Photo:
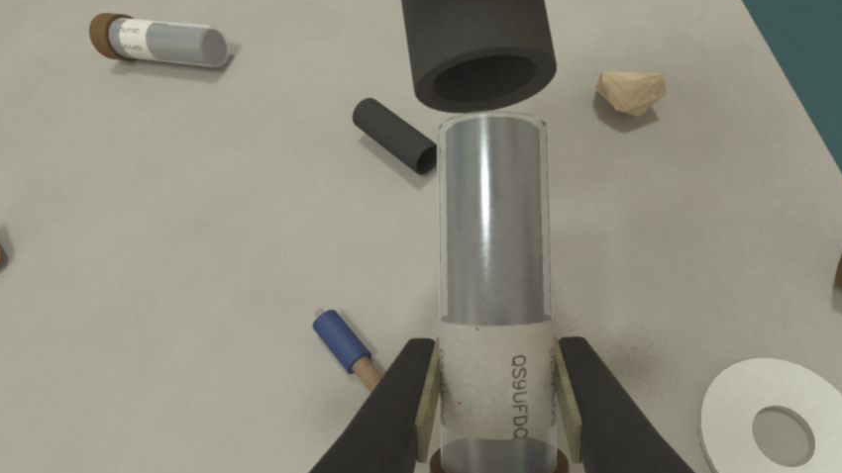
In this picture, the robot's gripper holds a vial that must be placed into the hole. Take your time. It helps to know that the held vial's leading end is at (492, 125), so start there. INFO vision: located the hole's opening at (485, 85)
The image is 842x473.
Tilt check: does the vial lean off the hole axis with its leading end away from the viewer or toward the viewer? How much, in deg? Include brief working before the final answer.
If it were straight, the vial would be seen about 70° from end-on
It's seen about 74° from end-on
Its tail end leans 74 - 70 = 4° away from the viewer, so its leading end points toward the viewer
Answer: 4 degrees toward

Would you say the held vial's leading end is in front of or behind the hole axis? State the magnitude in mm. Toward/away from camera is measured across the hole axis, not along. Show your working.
Leading end at (492, 125), hole at (485, 85)
Gap along the axis ≈ 12.6 mm
Pushed straight in, it lands at (483, 71)
Its miss has a component of 13.8 px toward the viewer
Scale that way ≈ 1.94 px/mm
Offset = 13.8 / 1.94 = 7.1 mm
Answer: 7.1 mm in front

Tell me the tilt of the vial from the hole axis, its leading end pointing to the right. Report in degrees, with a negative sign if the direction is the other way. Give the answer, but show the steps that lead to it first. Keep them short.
Leading end at (492, 125)
50 mm back along its center line: (496, 357)
If it were straight, that would be at (530, 358)
The difference has a component of 34.1 px to the left
At about 4.82 px/mm, that's 34.1 / 4.82 = 7.1 mm
Its tail end leans asin(7.1 / 50) = 8° that way, so its leading end points to the right
Answer: 8

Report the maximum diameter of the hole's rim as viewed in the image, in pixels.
105

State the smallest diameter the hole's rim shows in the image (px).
45

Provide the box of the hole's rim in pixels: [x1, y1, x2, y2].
[434, 58, 537, 106]

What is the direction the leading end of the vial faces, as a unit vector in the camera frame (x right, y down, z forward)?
[-0.02, -1.00, 0.06]

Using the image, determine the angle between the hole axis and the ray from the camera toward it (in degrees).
66

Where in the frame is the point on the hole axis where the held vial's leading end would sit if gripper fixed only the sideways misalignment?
(494, 135)
